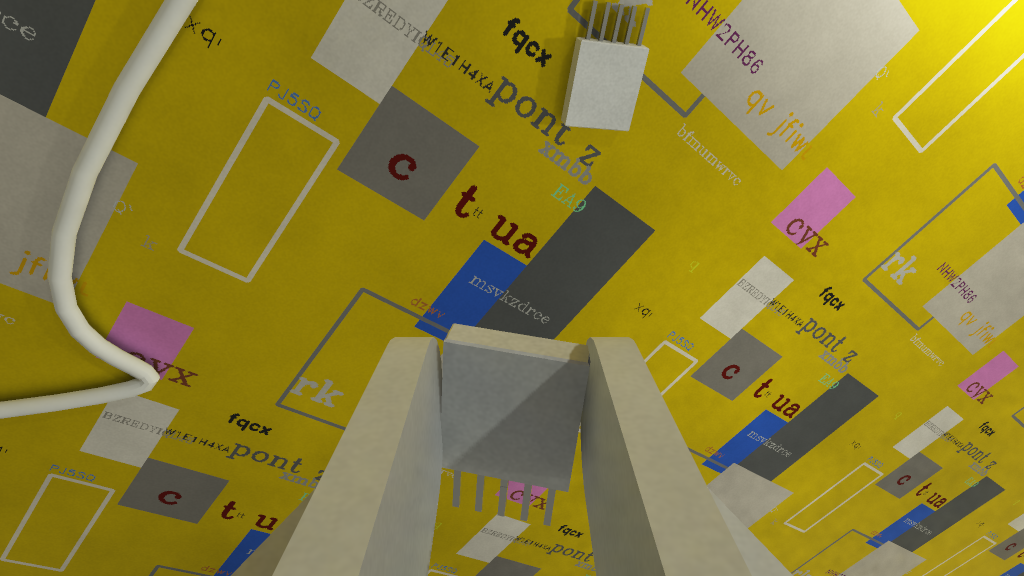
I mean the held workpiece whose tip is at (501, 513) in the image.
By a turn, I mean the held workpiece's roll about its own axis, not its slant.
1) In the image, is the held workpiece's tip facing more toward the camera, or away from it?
Away
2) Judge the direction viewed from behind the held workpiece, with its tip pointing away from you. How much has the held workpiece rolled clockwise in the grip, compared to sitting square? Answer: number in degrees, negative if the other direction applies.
10
